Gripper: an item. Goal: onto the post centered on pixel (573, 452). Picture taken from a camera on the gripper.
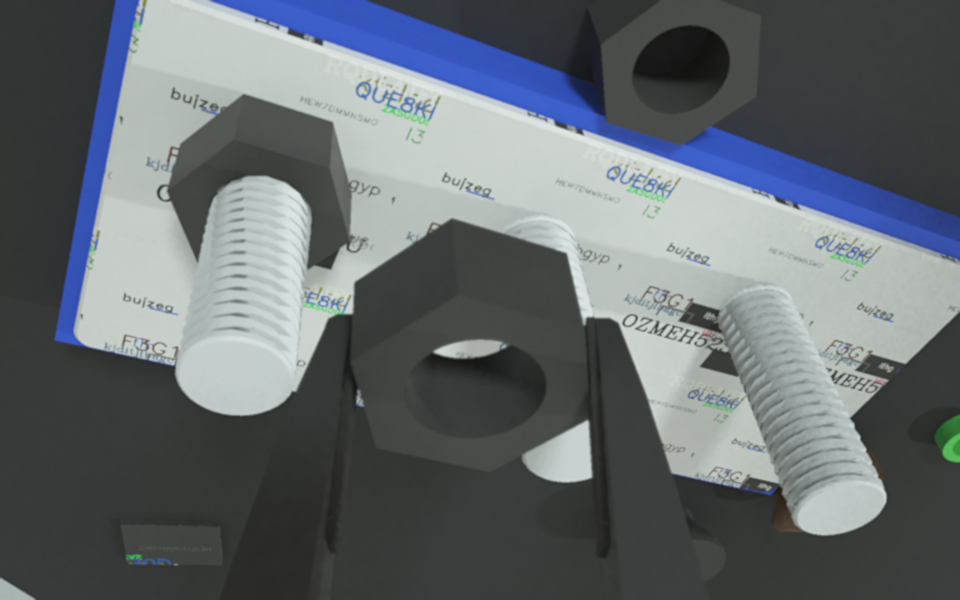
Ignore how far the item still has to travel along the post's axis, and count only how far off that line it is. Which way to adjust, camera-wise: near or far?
Far.
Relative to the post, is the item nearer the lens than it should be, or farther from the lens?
Nearer
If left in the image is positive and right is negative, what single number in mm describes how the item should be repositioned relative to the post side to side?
-14 mm
